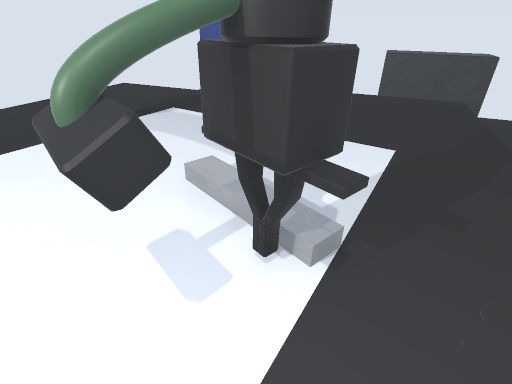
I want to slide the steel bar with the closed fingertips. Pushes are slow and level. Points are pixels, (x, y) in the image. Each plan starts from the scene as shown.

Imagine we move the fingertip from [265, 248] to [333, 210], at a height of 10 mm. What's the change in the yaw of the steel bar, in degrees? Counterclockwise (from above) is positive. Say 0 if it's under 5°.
34

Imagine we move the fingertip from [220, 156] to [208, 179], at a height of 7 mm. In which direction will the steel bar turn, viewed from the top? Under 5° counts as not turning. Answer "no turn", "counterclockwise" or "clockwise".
counterclockwise

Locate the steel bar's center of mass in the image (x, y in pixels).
[249, 198]

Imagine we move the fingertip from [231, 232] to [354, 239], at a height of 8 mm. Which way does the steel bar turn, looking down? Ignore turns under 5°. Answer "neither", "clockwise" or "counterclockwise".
counterclockwise

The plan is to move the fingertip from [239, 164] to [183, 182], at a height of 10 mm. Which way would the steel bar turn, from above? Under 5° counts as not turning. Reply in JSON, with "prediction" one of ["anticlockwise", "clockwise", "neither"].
{"prediction": "anticlockwise"}
